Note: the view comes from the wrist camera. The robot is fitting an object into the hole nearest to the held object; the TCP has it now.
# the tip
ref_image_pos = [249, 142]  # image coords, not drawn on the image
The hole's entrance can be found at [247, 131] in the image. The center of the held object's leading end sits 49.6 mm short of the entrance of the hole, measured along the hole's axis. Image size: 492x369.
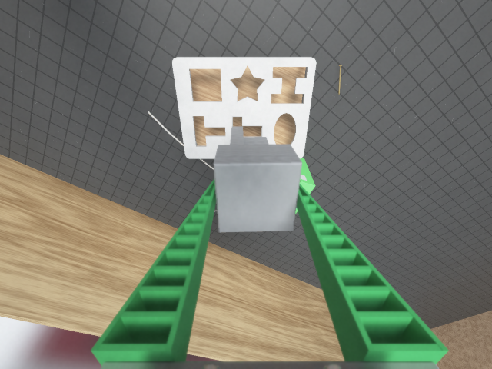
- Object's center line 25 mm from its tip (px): [250, 149]
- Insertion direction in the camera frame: [0.00, -0.48, 0.88]
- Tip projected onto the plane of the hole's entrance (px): [248, 131]
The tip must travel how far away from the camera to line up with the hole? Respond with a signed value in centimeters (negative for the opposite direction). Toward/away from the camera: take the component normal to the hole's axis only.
0.0
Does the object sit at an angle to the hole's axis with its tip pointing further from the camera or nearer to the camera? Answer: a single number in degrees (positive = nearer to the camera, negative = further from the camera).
0
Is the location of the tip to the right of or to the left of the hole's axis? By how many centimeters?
0.2 cm right
